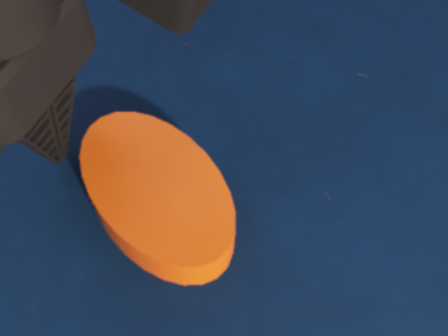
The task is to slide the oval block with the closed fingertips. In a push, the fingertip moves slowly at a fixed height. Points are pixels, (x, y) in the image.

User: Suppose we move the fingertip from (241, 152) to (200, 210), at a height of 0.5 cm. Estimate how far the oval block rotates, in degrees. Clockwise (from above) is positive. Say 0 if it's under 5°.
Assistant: 26
